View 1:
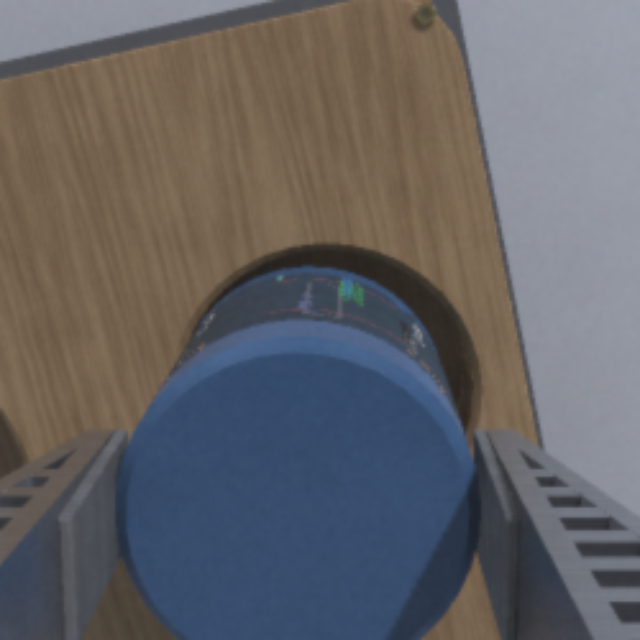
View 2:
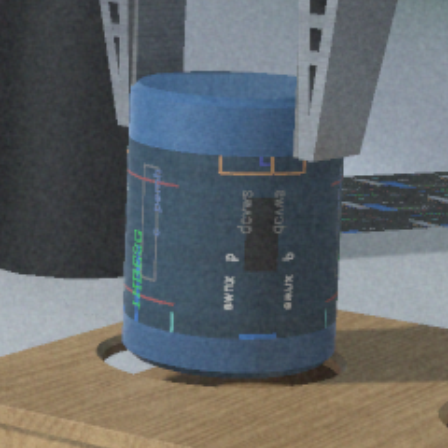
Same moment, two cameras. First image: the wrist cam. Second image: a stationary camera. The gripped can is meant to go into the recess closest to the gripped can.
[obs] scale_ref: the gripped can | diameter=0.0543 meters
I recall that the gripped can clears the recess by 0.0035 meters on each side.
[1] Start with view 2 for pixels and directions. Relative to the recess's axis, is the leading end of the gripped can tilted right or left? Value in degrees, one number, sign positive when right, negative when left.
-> +1
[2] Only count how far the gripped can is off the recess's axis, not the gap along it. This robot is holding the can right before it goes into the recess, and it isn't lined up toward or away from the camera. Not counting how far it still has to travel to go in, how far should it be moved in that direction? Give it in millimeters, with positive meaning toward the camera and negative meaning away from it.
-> -2.7 mm
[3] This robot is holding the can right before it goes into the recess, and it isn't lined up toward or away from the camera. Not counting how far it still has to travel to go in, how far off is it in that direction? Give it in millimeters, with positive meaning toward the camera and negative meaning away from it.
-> +2.7 mm
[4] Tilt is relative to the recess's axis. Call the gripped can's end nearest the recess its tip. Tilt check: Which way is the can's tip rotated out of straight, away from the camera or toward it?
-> The tip is rotated 2° away from the camera.
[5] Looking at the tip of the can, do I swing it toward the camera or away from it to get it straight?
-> Toward
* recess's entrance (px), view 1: (326, 396)
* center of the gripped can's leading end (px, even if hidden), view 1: (311, 395)
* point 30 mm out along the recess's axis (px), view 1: (326, 446)
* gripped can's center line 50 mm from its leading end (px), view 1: (302, 476)
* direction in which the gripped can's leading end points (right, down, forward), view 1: [0.00, -0.18, 0.98]
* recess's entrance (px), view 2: (221, 355)
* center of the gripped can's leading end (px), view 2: (228, 350)
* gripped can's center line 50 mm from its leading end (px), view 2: (235, 157)
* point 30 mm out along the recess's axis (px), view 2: (227, 240)
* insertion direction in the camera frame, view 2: [-0.05, 0.99, 0.09]
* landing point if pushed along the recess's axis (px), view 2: (227, 358)
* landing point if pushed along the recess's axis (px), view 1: (311, 392)
